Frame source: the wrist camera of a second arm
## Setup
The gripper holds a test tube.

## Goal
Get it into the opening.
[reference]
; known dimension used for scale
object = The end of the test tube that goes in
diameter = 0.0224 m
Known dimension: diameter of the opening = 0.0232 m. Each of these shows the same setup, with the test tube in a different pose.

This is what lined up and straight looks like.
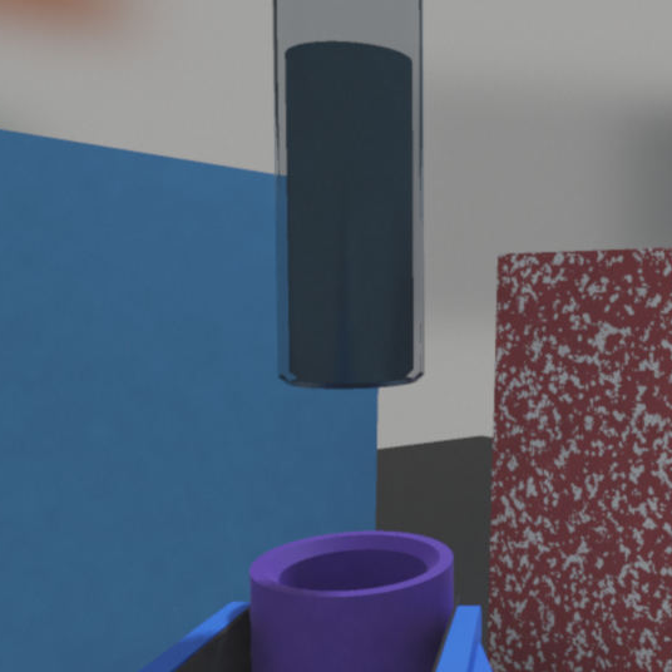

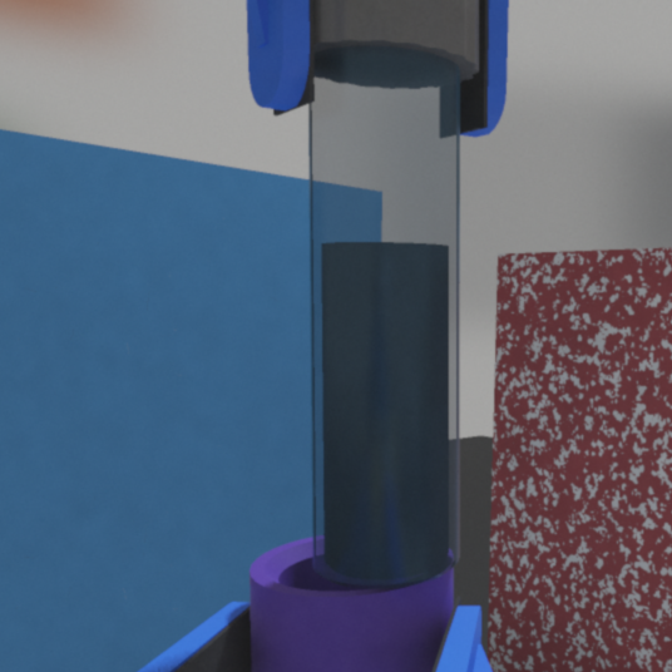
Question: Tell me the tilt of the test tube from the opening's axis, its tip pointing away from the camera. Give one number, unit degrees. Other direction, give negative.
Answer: 0.0

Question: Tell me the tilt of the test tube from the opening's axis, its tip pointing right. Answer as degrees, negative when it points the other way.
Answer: -0.1

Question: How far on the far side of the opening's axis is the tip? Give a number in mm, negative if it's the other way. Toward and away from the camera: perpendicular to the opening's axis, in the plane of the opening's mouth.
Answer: -4.2
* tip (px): (387, 565)
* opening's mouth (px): (354, 560)
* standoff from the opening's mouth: 0.2 mm
